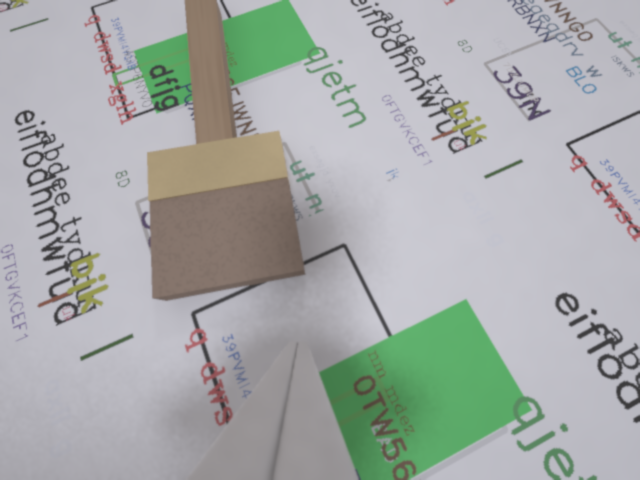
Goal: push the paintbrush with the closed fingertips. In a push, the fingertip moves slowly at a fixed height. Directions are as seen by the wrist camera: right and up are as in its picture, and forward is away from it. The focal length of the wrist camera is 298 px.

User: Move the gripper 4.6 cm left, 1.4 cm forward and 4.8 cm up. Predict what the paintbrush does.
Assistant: It slides, and turns clockwise by about 10° (seen from above).

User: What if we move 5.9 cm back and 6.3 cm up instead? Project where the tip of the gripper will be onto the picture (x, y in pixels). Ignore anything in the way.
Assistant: [279, 178]

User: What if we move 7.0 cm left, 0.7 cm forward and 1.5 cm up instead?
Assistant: [139, 321]

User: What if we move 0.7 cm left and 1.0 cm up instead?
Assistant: [281, 338]
